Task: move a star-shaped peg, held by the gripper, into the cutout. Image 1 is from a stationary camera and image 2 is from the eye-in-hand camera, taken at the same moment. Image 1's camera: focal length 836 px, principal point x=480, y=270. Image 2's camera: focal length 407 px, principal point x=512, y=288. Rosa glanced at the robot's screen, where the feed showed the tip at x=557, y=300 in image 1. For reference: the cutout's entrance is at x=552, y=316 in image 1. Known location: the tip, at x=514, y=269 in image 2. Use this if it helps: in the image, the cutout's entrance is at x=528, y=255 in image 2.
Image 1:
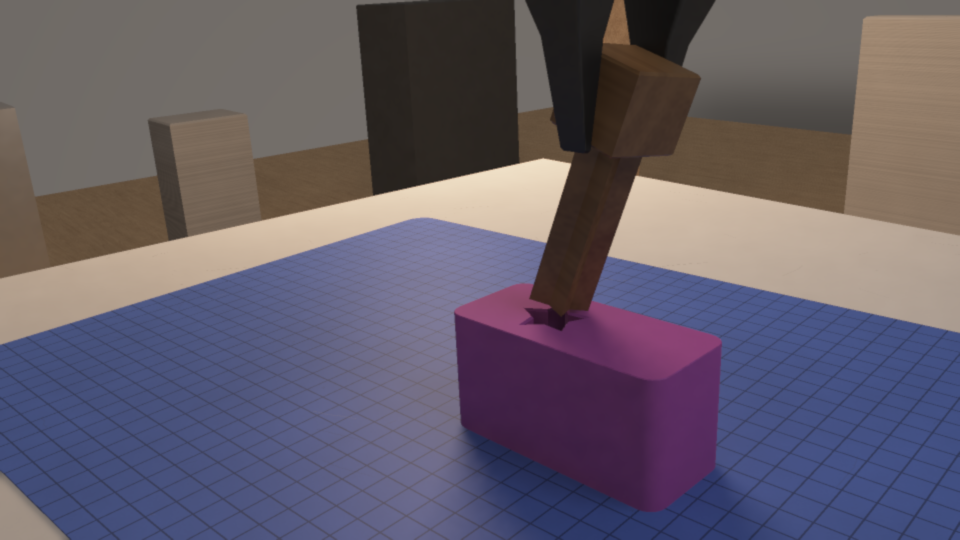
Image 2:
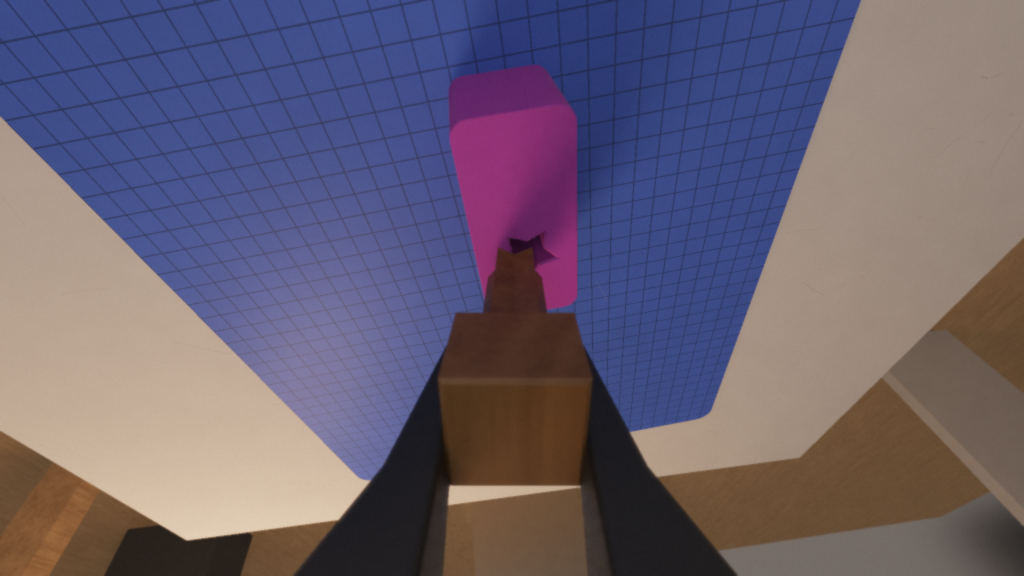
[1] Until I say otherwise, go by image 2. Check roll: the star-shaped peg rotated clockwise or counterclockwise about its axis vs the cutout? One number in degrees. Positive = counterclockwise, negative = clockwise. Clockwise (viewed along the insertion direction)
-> -7
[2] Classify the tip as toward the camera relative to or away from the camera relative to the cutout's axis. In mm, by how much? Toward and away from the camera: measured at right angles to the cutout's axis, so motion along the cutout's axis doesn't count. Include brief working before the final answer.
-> Image 2: tip at x=514, y=269, cutout at x=528, y=255
Image 1: tip at x=557, y=300, cutout at x=552, y=316
Let g be the gap along the axis, d the offset away from image 2's camera, and s the offset to the right in image 2
s ≈ -7.2 mm
In image 2 it looks 4.3 mm out along the axis: 0.63 g + 0.78 d + 0.02 s = 4.3
In image 1 it looks 6.5 mm out along the axis: 0.92 g + 0.23 d - 0.31 s = 6.5
Solving: g = 4.0 mm, d = 2.4 mm
Final answer: 2.4 mm away
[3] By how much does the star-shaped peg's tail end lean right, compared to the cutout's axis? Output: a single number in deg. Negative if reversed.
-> -4
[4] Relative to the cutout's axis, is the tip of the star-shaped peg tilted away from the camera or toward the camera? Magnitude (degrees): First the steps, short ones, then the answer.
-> Tip at x=514, y=269
50 mm back along its center line: x=515, y=327
If it were straight, that would be at x=533, y=358
The difference has a component of 28.9 px toward the camera
At about 1.87 px/mm, that's 28.9 / 1.87 = 15.5 mm
Its tail end leans asin(15.5 / 50) = 18° that way, so its tip points away from the camera
Final answer: 18 degrees away
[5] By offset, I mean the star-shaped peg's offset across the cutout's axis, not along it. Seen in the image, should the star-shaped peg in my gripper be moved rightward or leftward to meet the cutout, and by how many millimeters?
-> Rightward, 7.2 mm
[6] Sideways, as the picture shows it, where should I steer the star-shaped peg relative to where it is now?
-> Further right
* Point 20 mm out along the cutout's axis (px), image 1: x=551, y=268
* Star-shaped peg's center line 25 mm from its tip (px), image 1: x=575, y=244
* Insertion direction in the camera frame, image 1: [0.05, 0.94, 0.33]
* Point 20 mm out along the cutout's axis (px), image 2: x=536, y=285
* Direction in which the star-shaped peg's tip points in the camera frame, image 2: [0.01, -0.43, 0.90]
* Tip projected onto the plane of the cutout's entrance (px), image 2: x=513, y=263
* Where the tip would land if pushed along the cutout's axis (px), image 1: x=557, y=309
